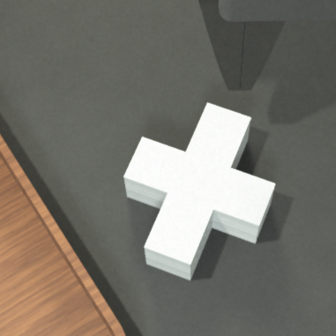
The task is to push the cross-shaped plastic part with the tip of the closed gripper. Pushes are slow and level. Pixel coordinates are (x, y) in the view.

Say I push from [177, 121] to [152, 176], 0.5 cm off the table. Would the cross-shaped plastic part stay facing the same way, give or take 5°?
No
